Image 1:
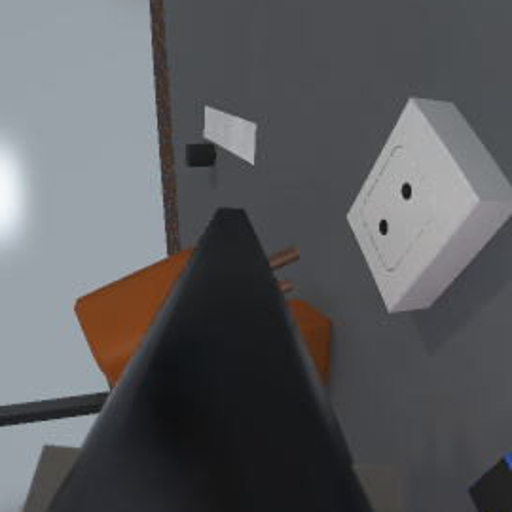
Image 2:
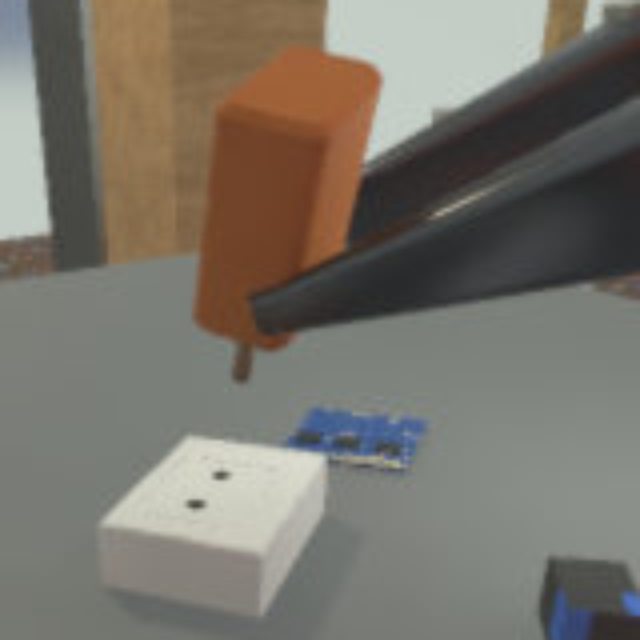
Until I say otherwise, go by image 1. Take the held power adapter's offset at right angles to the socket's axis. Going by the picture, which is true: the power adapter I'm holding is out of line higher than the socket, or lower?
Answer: lower

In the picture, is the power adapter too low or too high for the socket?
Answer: It's too low in the picture.

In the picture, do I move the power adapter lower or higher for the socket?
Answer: Move it higher in the picture.

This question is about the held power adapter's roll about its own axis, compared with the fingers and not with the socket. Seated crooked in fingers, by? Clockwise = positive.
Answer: +23°

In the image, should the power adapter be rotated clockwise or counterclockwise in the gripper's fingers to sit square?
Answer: counterclockwise

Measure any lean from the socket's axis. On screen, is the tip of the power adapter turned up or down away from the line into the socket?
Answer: up

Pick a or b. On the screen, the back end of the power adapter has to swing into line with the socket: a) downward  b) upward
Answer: b

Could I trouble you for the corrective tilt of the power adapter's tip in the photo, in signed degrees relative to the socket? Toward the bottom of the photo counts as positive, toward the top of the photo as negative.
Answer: +18°

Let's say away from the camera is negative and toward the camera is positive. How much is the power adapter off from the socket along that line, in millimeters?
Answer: +3 mm

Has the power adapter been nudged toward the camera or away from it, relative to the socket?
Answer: Toward it

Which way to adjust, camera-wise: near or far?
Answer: Far.

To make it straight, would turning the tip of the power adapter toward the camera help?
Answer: No
